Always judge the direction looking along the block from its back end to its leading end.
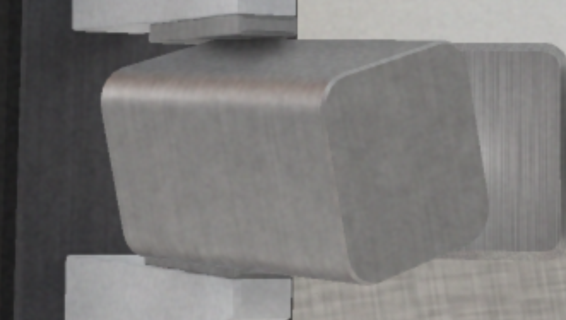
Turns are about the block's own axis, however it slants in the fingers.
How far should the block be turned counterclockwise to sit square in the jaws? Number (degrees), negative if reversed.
16
